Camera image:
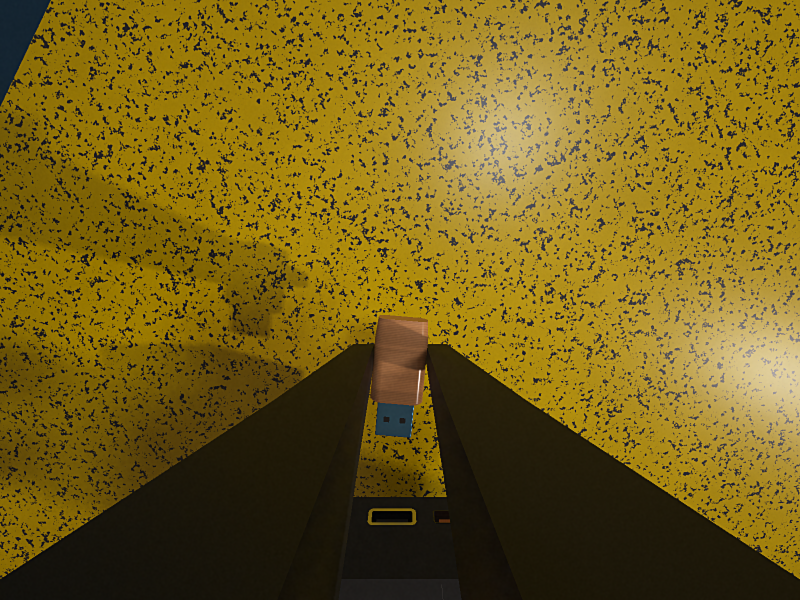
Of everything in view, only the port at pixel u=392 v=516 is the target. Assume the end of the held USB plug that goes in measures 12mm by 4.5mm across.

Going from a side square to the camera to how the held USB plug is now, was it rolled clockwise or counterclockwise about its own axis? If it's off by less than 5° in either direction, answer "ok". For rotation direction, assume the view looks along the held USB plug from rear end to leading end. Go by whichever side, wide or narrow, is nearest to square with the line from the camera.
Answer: ok
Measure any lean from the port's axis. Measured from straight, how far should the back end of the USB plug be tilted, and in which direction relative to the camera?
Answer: 4°, toward the camera
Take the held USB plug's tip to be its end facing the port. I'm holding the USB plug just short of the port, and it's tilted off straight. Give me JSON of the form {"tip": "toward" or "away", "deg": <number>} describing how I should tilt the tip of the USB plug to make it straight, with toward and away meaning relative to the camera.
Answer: {"tip": "away", "deg": 4}
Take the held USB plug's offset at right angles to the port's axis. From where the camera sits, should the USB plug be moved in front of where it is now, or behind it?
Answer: in front
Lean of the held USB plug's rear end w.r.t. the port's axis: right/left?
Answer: Right
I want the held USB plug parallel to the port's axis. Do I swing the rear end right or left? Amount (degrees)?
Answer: 5° left
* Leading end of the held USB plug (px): (393, 433)
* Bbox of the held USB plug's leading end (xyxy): [374, 429, 411, 438]
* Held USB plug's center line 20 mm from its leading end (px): (398, 375)
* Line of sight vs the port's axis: 52°
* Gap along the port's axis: 18.7 mm
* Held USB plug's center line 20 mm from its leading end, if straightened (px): (392, 377)
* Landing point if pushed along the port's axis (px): (393, 484)
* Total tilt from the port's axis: 6°
